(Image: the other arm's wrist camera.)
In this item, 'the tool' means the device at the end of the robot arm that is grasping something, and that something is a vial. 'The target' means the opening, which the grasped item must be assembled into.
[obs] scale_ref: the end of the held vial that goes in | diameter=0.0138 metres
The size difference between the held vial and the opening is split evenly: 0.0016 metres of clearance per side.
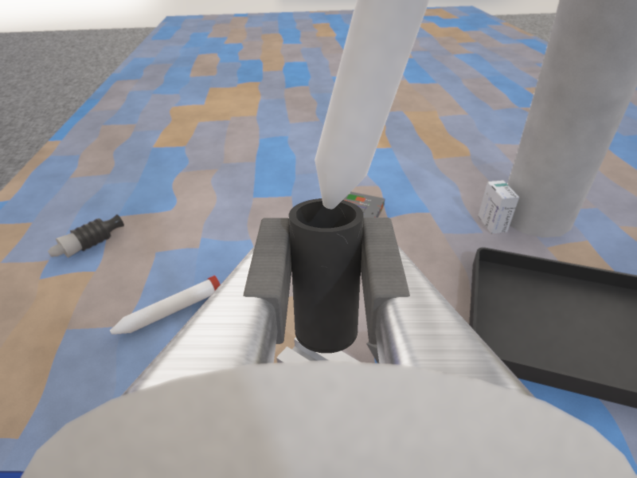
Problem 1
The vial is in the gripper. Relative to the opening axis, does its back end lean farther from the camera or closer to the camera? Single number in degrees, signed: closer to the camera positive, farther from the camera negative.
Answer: 8

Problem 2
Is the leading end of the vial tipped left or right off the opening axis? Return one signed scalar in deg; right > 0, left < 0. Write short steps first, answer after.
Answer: Leading end at (329, 205)
30 mm back along its center line: (361, 98)
If it were straight, that would be at (329, 89)
The difference has a component of 32.1 px right
At about 4.31 px/mm, that's 32.1 / 4.31 = 7.4 mm
Its back end leans asin(7.4 / 30) = 14° that way, so its leading end points left
Final answer: -14

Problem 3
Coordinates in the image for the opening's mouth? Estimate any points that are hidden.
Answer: (326, 213)

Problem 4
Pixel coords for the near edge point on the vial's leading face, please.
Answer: (328, 208)

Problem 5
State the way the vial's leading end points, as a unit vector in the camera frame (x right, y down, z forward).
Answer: [-0.23, 0.76, 0.61]

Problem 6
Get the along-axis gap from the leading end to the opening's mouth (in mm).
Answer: 3.4

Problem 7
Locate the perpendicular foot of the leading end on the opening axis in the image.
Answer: (326, 202)

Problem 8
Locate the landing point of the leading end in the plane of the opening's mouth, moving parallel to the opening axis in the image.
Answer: (329, 216)
